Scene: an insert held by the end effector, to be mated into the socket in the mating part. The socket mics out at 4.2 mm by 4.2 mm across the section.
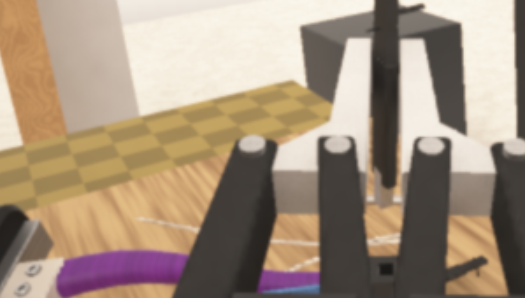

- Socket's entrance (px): [385, 268]
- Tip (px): [383, 203]
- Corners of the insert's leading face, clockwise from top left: [374, 201], [386, 196], [393, 205], [380, 210]
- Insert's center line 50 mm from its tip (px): [385, 35]
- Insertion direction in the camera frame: [0.02, 0.84, 0.55]
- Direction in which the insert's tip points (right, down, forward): [-0.01, 0.83, 0.56]
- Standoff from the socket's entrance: 24.3 mm
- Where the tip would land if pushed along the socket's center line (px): [385, 269]
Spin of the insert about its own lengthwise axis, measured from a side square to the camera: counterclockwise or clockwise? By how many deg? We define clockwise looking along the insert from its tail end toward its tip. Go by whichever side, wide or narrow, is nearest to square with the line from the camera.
Can't tell exactly from this view: probably between 5° counterclockwise and 45° counterclockwise. I'd look again from closer, or from another side.
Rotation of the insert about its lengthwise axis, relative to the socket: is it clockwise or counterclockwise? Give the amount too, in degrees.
Hard to tell from this view: somewhere between 0° and 40° counterclockwise. I'd look again from closer, or from another side.
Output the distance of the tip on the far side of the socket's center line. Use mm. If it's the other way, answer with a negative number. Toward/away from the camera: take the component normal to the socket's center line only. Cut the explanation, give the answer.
-0.1
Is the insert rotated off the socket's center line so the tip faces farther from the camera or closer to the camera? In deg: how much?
Farther, 1°
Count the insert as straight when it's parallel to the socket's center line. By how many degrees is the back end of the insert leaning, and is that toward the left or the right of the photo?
2°, toward the right.
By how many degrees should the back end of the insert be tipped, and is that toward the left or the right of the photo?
2°, toward the left.
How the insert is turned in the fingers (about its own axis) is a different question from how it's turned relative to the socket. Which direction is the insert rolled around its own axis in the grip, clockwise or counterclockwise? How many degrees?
Unclear from this view: somewhere between 2° clockwise and 38° counterclockwise. A closer look or another angle would help.
